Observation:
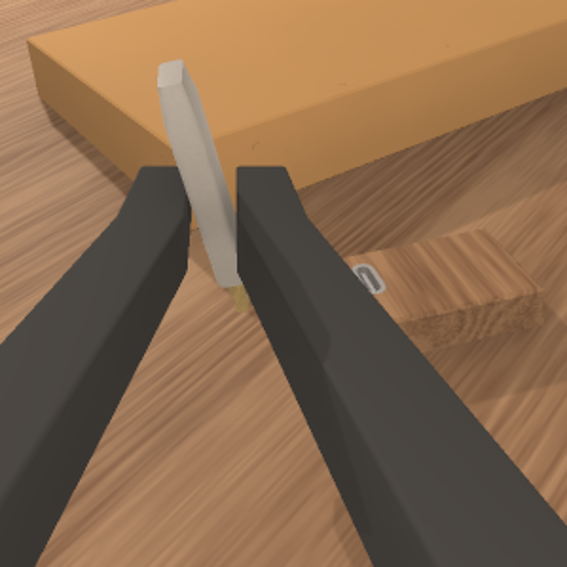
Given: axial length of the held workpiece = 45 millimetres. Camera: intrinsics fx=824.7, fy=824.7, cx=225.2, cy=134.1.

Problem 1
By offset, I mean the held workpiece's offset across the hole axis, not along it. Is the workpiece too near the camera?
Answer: Yes
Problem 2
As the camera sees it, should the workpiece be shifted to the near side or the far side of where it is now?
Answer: the far side
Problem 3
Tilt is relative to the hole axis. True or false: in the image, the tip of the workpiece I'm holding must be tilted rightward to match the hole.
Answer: False
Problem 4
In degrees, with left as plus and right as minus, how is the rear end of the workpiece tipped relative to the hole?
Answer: +7°
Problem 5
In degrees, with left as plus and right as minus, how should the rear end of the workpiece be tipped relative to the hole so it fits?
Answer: -7°
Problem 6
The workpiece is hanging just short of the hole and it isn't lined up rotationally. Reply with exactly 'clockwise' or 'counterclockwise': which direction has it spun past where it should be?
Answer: clockwise
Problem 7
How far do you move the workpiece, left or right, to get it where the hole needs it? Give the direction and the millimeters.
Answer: 23.1 mm right
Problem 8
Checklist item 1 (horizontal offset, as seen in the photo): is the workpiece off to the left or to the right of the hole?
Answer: Left
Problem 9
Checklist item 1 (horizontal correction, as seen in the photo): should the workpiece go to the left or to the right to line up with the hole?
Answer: Right
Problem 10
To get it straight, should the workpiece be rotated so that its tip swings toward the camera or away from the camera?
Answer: Toward the camera
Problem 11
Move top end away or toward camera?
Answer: away
